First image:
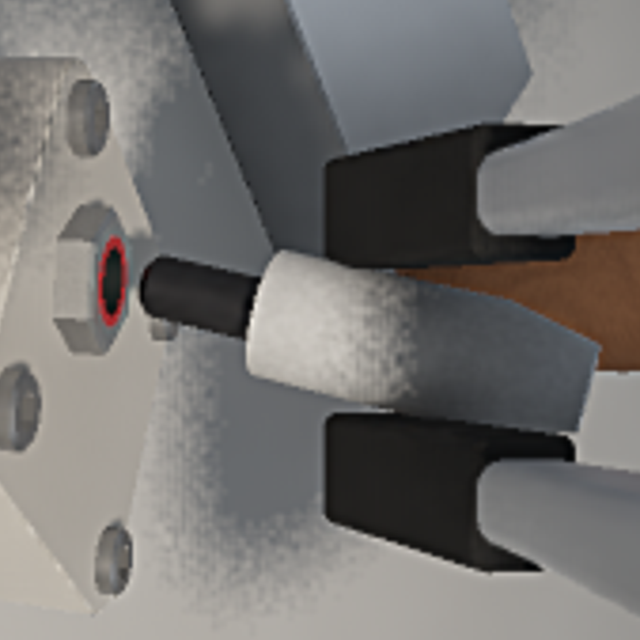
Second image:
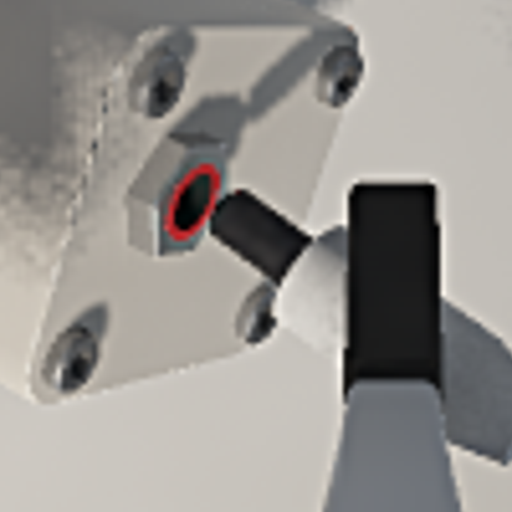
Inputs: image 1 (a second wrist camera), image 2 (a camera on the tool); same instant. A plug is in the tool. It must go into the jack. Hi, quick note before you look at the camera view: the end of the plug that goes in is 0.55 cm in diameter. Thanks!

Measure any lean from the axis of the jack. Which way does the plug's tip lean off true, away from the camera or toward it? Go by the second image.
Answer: Toward

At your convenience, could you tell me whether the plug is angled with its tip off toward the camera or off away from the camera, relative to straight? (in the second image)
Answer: Toward

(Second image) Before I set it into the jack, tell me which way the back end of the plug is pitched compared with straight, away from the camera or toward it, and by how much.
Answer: Away from the camera by 5.2°

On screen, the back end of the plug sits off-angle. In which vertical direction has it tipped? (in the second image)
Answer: Down

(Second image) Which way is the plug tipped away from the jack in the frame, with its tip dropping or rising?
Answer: rising

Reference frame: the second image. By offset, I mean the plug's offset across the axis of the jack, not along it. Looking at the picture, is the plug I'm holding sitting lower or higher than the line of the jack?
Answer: higher

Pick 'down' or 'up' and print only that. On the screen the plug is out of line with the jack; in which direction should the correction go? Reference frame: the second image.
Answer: down

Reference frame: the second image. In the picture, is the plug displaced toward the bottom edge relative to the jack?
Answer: No

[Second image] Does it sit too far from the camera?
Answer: Yes.
